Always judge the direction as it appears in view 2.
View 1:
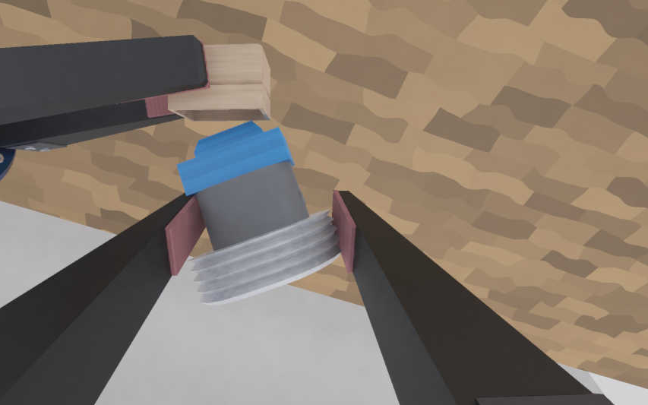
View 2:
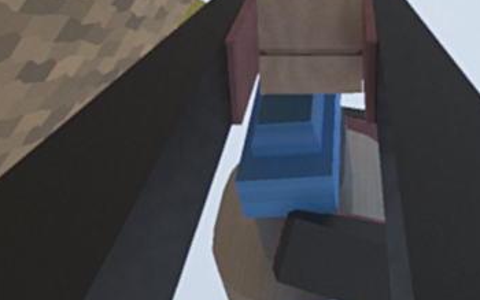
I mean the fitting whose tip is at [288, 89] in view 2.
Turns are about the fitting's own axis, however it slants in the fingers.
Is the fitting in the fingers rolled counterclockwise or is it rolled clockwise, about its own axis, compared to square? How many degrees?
Clockwise, 7.0°
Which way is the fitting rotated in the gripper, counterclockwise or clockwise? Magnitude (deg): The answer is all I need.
Clockwise, 7.0°
